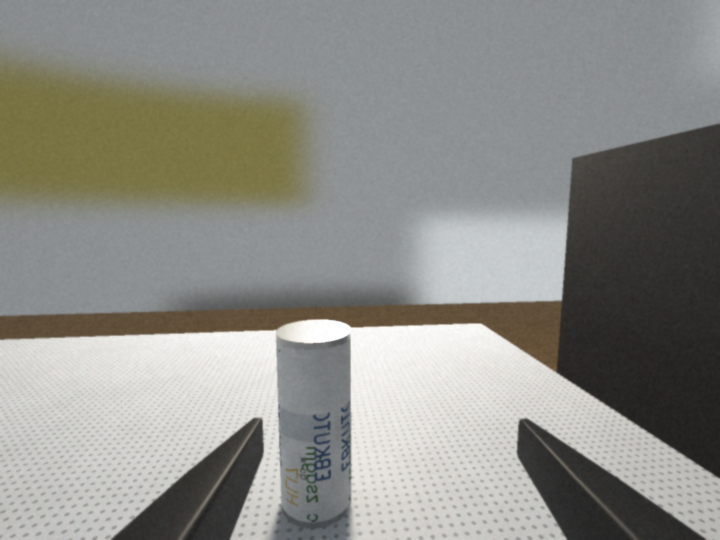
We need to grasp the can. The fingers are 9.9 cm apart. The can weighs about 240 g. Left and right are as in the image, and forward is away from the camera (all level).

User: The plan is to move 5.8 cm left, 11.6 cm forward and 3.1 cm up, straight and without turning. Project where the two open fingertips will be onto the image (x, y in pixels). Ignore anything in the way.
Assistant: (220, 296) and (364, 296)

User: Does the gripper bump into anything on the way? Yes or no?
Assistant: No

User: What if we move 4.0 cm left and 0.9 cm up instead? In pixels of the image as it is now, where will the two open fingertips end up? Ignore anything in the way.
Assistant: (159, 415) and (415, 416)

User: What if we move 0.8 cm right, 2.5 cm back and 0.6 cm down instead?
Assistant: (268, 497) and (573, 499)

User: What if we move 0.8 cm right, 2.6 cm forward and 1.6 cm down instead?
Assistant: (295, 435) and (508, 436)

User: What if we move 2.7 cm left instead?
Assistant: (193, 435) and (447, 436)

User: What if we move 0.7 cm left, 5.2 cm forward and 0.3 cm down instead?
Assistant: (275, 384) and (462, 384)

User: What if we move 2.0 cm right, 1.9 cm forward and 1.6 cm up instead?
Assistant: (319, 376) and (548, 376)

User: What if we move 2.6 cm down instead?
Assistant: (265, 496) and (513, 498)

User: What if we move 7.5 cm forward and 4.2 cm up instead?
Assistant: (293, 293) and (467, 293)
